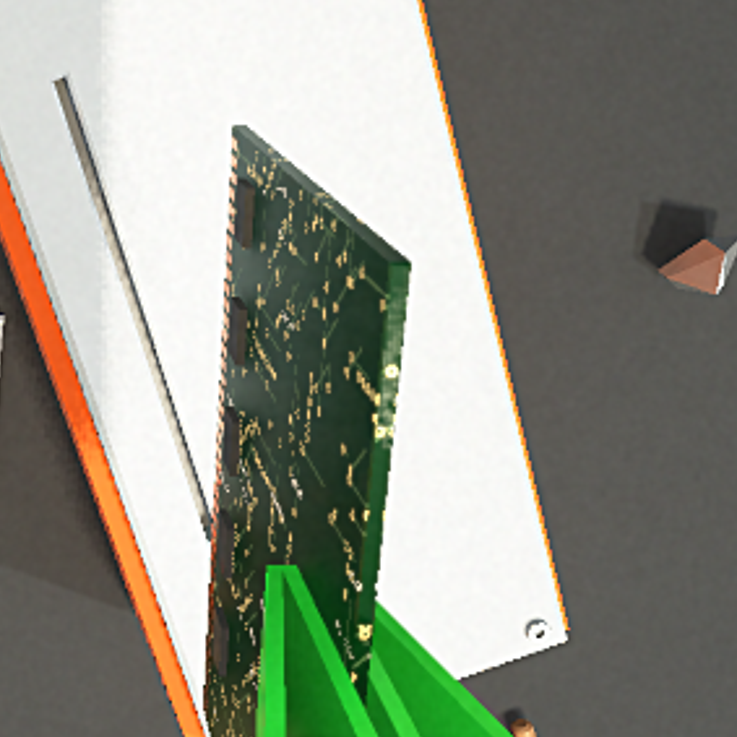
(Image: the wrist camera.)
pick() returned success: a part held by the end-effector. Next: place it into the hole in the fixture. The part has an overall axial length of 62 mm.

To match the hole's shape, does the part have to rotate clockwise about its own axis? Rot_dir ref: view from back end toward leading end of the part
No

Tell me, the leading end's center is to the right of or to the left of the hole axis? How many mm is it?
Right, 2.8 mm

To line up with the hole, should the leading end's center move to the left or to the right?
Left

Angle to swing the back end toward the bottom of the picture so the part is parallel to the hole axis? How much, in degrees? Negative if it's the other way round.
-2

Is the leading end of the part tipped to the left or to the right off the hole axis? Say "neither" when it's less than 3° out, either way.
Right

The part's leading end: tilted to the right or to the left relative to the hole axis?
Right

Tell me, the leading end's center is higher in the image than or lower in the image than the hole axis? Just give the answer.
Lower

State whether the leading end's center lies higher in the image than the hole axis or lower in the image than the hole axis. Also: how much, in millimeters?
Lower, 4.4 mm

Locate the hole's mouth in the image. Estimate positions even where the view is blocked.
[142, 325]

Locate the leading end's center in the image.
[222, 440]

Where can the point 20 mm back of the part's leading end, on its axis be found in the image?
[251, 510]

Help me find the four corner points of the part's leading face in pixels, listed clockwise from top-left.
[231, 140], [244, 140], [214, 694], [203, 694]

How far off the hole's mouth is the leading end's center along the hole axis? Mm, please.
39.2 mm

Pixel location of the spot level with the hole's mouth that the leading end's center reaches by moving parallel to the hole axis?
[157, 351]

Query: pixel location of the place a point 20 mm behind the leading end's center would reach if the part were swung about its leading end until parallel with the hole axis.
[268, 504]
